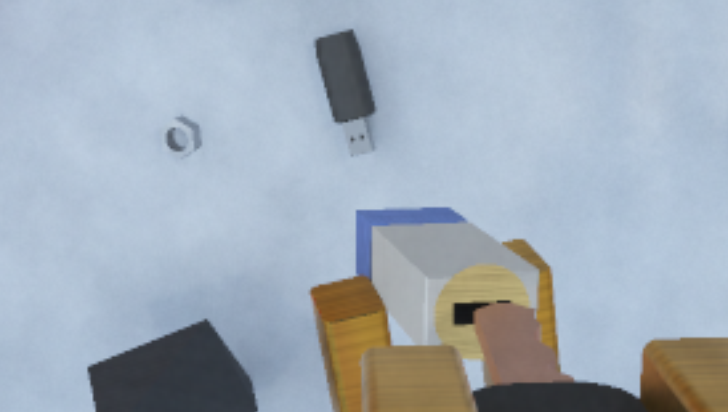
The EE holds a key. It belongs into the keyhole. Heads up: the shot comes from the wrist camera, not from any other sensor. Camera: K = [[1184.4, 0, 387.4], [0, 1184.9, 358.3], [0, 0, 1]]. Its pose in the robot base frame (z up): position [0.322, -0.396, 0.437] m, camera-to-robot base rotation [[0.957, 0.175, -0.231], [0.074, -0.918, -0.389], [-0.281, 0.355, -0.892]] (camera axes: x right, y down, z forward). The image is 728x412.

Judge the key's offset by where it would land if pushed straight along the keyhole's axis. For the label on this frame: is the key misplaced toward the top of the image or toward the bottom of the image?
Top
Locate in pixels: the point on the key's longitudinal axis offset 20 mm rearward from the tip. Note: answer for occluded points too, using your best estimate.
x=524, y=362
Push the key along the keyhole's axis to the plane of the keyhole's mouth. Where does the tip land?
x=485, y=298
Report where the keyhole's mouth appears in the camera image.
x=482, y=312
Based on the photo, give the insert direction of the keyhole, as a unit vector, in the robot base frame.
[-0.49, -0.09, -0.87]
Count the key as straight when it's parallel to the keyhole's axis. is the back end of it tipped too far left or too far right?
left
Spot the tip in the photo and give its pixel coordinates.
x=502, y=312
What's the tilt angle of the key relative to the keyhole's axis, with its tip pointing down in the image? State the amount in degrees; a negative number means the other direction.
0
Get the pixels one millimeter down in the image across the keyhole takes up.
6.8
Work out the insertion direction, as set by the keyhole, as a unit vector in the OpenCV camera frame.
[-0.23, -0.31, 0.92]
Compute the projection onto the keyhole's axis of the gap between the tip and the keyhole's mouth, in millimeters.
7.5
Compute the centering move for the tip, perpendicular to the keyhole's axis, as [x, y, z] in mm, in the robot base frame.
[-0.1, -2.1, 0.3]
